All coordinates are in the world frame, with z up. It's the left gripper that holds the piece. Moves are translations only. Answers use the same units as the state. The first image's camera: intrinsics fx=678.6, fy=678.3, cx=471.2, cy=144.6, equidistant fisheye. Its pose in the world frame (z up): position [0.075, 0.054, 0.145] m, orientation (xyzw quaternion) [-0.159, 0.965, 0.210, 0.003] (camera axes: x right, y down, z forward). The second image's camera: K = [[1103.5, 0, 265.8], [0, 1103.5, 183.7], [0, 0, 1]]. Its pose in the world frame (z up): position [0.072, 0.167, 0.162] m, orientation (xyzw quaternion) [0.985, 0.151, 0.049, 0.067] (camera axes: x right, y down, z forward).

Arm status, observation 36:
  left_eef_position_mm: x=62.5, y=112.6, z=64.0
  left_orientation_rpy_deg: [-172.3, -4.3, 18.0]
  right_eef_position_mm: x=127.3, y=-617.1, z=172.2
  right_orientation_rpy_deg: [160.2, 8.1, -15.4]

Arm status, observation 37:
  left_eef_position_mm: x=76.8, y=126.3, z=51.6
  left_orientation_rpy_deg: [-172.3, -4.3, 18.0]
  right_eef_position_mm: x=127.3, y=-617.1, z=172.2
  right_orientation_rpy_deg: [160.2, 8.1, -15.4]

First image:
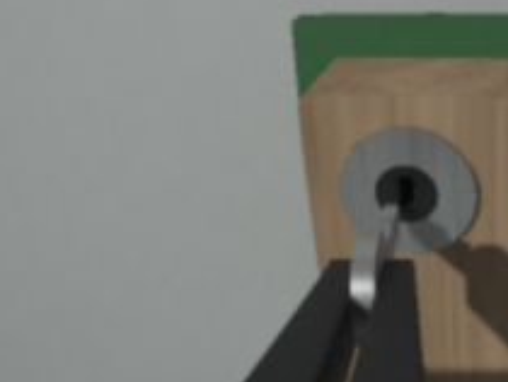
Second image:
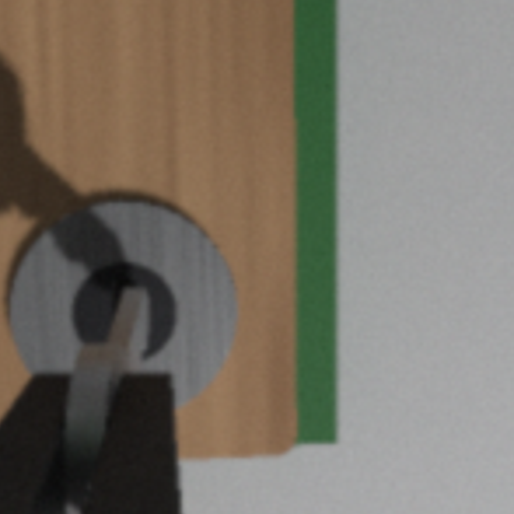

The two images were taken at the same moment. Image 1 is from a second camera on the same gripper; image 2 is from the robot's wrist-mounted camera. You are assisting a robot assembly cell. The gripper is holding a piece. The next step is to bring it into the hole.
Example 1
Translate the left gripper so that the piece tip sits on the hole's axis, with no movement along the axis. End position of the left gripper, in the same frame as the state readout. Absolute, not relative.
x=75.3, y=123.9, z=51.6
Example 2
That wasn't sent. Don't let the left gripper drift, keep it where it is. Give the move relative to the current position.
x=0.0, y=0.0, z=0.0
